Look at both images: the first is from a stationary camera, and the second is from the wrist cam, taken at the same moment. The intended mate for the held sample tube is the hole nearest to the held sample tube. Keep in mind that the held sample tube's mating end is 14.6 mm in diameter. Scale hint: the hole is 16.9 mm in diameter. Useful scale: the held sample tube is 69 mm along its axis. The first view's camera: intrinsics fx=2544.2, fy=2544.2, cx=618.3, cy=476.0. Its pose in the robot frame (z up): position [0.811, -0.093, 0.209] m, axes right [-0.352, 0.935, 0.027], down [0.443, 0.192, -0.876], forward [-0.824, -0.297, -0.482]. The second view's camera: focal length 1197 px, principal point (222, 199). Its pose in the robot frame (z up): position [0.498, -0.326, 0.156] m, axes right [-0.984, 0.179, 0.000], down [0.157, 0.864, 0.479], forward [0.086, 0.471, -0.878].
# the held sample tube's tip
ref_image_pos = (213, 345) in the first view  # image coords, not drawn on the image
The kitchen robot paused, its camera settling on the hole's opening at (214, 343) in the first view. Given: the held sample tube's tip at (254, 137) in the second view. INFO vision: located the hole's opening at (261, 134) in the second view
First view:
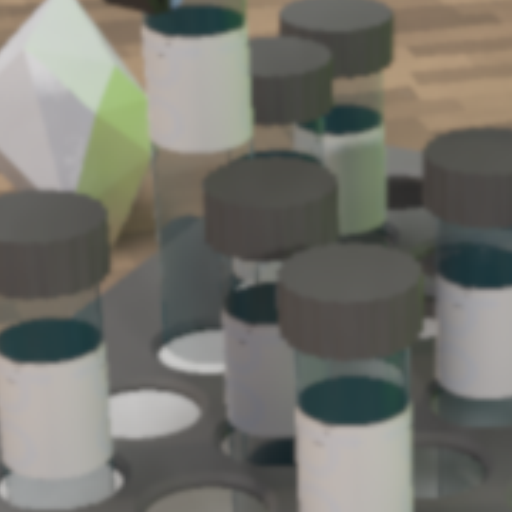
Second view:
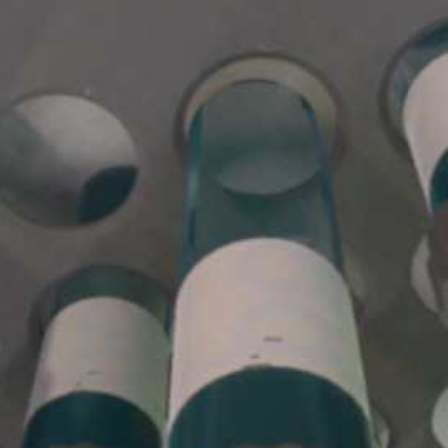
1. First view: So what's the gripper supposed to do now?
It's lined up and straight, so push it straight in.
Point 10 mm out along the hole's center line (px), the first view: (211, 284)
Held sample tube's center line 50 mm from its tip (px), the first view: (195, 29)
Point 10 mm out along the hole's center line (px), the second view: (264, 176)
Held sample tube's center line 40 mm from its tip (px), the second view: (265, 355)
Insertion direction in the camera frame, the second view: [0.00, -0.48, 0.88]
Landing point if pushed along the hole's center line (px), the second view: (254, 136)
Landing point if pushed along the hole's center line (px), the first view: (213, 346)
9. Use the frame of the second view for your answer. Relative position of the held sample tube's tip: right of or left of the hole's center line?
Left
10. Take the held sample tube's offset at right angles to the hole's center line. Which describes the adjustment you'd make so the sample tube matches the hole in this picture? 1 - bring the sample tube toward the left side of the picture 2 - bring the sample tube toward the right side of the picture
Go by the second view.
2
